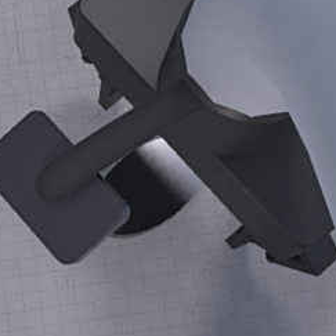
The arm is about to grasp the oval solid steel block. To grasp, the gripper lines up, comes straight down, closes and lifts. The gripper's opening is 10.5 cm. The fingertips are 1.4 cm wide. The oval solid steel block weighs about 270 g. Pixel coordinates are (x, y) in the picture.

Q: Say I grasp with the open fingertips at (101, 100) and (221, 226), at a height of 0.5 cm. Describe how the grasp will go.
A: It's held firmly, and lifts cleanly.
